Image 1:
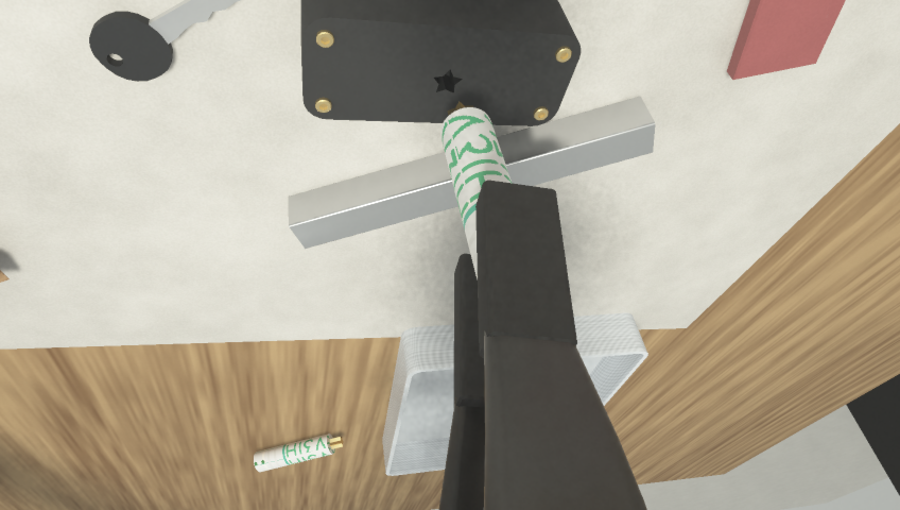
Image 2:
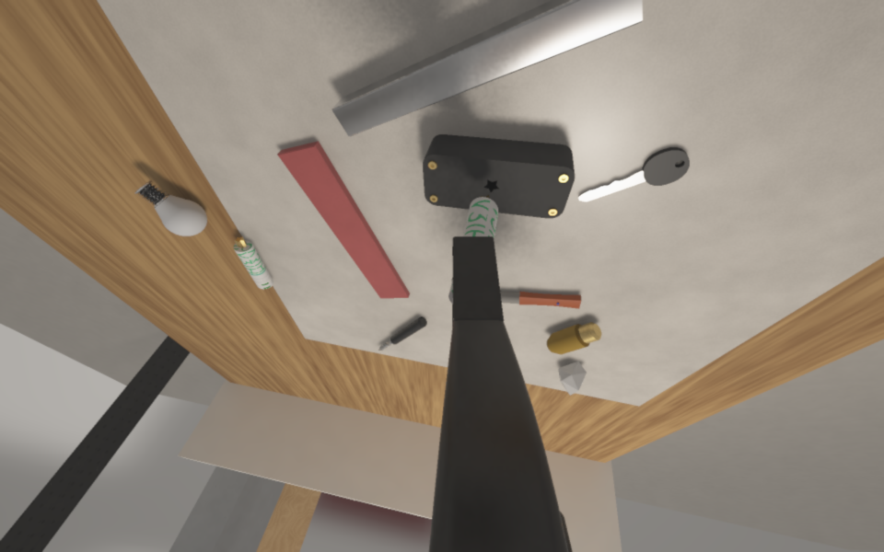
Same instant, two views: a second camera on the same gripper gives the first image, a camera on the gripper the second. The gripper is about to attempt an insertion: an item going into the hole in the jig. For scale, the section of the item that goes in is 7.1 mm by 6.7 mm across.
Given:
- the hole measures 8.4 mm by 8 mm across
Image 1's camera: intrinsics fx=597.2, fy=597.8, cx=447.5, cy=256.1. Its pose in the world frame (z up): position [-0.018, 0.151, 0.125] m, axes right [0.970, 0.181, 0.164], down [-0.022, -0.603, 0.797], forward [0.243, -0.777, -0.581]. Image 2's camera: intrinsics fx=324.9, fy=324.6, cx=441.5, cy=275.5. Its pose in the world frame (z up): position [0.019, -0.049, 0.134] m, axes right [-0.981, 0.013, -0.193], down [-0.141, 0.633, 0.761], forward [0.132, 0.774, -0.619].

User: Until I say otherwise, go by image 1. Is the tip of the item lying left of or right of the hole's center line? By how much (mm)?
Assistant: 1.5 mm right
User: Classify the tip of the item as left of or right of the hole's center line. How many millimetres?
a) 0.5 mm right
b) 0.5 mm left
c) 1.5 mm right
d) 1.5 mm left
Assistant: c
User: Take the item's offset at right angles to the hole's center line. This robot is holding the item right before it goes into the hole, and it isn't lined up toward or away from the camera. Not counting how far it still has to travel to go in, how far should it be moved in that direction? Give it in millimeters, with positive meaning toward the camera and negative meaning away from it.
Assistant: +0.7 mm
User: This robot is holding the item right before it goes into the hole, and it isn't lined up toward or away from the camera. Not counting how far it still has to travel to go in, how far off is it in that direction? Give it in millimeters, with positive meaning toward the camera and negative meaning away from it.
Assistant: -0.7 mm
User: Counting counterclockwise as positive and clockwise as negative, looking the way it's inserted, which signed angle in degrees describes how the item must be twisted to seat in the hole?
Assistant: -17°
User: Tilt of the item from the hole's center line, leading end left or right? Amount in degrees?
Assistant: 1 degree left
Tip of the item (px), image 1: [460, 111]
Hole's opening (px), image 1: [447, 82]
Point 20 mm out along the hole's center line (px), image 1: [459, 131]
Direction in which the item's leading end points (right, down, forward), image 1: [-0.18, -0.79, 0.59]
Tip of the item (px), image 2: [485, 199]
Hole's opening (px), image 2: [491, 185]
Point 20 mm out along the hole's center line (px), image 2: [487, 210]
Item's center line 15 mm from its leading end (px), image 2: [481, 220]
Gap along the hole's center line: 12.1 mm
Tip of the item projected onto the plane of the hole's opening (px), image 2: [488, 185]
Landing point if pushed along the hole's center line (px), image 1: [452, 82]
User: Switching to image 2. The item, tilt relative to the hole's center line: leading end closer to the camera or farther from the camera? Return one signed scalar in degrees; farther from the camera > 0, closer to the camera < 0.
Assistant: -1
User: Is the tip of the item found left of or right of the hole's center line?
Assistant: Left
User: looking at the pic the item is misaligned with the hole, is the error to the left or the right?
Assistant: to the left
